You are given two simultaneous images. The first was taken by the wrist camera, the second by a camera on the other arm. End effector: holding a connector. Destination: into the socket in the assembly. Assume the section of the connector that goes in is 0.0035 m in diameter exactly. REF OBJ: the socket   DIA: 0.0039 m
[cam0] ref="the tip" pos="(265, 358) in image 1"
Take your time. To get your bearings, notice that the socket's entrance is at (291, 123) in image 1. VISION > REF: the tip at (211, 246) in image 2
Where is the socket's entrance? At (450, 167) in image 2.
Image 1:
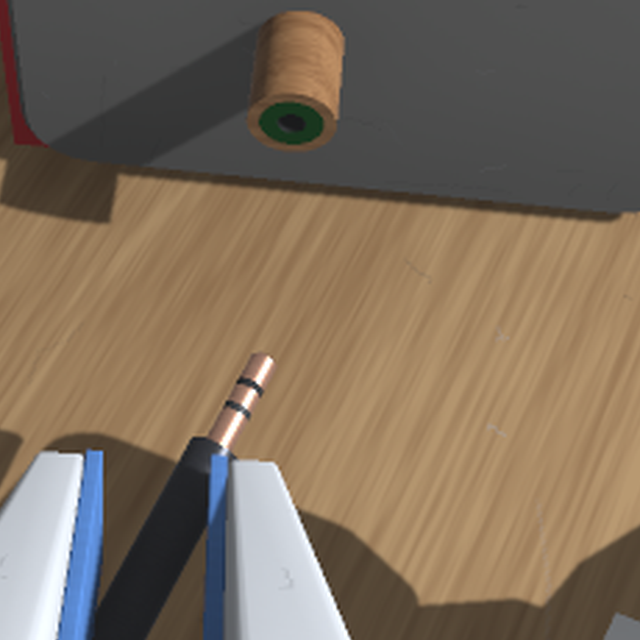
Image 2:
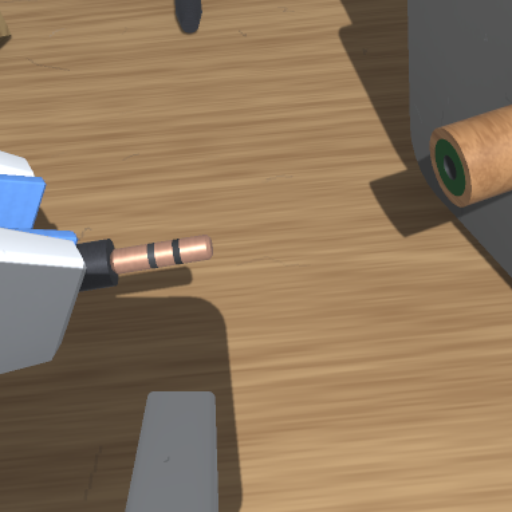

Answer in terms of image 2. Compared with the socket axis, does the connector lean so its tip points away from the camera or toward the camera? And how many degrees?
Toward, 19°
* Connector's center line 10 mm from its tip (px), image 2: (140, 257)
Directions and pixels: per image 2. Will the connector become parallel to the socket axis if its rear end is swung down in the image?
Yes
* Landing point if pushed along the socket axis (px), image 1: (290, 123)
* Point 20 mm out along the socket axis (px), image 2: (327, 208)
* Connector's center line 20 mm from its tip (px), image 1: (192, 493)
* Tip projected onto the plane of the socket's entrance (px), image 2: (449, 167)
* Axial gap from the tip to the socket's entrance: 37.7 mm
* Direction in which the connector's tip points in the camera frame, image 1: [0.46, -0.80, 0.40]
